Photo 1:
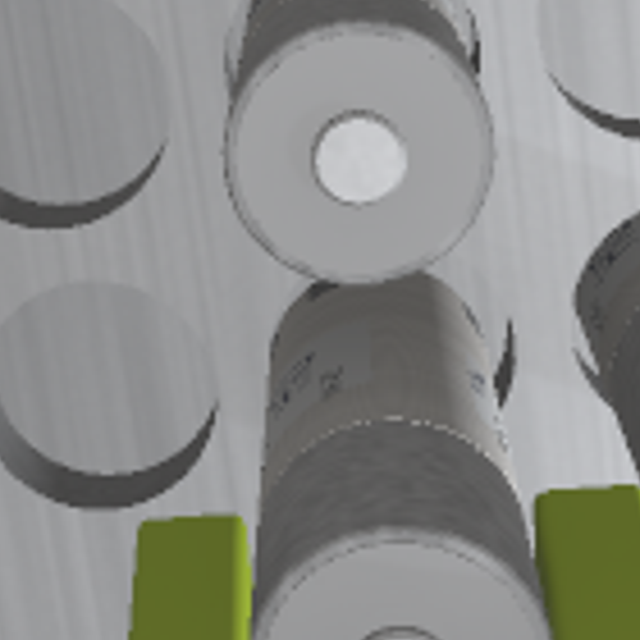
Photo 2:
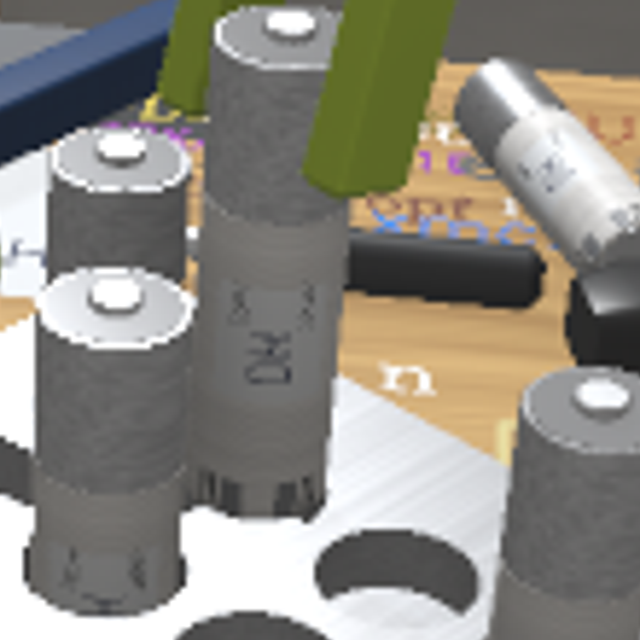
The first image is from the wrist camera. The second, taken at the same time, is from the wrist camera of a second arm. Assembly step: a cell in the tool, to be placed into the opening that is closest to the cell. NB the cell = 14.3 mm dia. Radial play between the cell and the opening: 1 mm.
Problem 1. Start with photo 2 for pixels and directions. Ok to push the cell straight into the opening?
Yes. It's lined up and straight, so guide it straight in.
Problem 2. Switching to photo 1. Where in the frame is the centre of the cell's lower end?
(377, 365)
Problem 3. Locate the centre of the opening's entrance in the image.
(391, 358)
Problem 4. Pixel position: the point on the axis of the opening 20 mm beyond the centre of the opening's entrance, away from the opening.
(401, 454)
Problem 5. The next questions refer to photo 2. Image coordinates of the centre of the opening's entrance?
(247, 489)
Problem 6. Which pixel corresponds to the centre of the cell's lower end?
(254, 482)
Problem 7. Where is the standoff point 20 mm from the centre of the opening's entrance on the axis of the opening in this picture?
(259, 321)
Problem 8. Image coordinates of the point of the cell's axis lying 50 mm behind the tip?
(289, 34)
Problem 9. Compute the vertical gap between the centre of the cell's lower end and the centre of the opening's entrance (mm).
1.4 mm
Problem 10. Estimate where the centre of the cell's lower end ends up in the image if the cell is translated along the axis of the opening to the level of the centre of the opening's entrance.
(253, 493)
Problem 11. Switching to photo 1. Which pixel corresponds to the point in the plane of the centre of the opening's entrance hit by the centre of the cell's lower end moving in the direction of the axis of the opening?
(377, 359)
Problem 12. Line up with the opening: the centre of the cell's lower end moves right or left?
Right
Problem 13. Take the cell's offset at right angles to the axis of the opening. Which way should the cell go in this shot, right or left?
It should go right.
